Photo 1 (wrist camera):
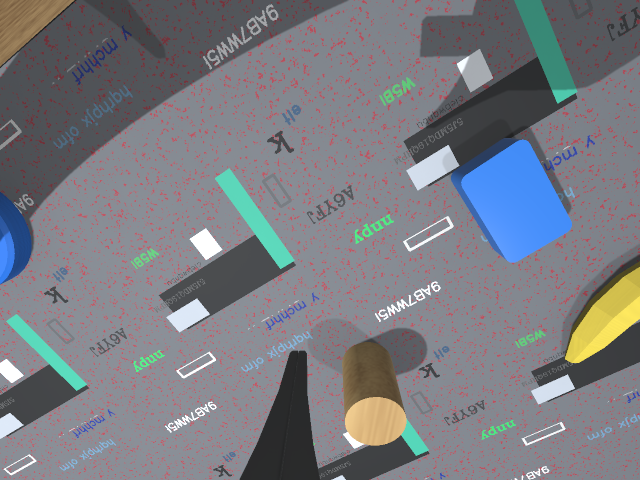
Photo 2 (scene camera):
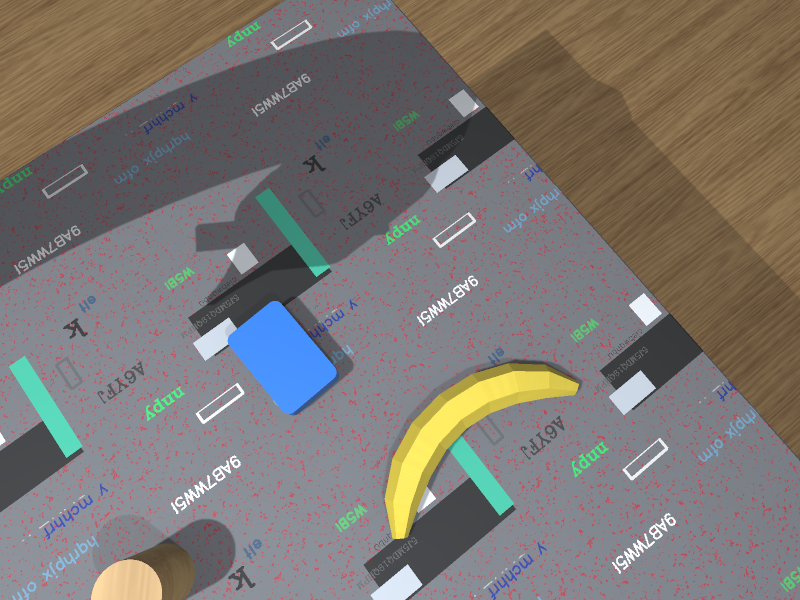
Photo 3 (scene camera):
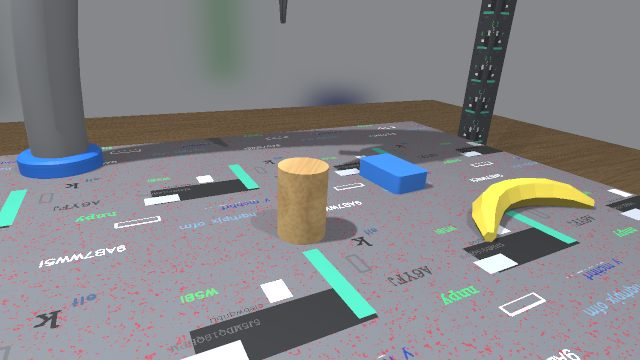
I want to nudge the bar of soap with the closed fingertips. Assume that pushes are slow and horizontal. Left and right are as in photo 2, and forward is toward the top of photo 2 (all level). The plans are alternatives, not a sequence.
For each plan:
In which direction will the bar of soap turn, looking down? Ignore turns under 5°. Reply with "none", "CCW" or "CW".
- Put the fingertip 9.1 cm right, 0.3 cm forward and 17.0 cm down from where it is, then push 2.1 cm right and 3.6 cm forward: CW
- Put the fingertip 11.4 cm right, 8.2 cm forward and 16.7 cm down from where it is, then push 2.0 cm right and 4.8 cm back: none
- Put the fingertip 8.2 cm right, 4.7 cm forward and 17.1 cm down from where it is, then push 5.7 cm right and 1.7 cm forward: CW
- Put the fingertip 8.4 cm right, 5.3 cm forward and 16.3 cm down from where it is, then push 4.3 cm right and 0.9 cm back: CW
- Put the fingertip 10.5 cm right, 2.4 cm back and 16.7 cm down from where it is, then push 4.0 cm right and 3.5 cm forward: CCW
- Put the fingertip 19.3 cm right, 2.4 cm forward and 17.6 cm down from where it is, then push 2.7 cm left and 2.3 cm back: CW
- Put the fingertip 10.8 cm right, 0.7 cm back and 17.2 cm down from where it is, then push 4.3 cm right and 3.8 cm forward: CCW
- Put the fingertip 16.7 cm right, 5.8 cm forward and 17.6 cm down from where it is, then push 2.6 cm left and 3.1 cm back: none
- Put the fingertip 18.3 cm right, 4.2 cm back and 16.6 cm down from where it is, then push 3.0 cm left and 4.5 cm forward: none
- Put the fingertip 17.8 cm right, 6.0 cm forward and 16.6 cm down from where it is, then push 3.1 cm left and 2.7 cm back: none
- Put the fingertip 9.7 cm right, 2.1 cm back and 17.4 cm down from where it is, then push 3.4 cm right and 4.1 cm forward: none
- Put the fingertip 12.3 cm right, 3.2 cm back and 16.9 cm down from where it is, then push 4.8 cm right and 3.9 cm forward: CCW
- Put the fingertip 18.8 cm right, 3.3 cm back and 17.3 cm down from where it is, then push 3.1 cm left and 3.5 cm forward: none
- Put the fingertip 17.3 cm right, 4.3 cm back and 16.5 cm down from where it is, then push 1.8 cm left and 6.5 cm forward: CCW
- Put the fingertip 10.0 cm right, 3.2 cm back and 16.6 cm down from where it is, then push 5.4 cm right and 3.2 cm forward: CCW
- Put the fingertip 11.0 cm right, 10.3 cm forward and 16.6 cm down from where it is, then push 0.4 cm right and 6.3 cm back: CCW
